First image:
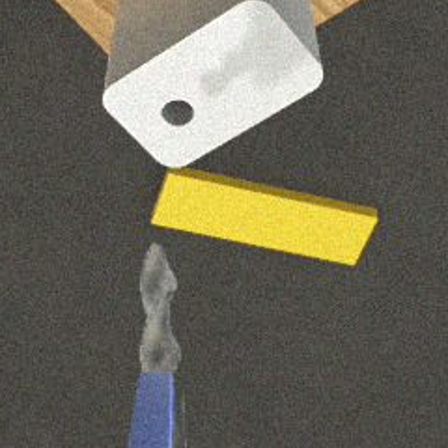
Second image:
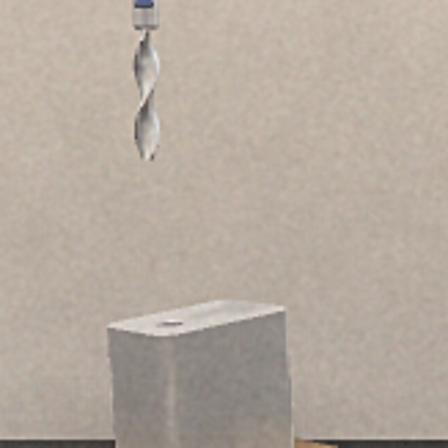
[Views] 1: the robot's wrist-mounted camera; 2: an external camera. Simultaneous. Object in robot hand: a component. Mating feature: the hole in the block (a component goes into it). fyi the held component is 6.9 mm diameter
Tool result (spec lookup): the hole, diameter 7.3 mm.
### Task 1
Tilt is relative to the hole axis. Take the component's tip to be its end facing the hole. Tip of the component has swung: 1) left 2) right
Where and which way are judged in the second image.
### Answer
1
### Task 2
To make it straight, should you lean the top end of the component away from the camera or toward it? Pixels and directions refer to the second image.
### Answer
toward
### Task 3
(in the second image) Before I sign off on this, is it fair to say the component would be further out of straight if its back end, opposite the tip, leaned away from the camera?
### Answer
Yes
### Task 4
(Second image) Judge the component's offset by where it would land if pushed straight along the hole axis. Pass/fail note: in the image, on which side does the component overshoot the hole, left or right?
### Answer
Left
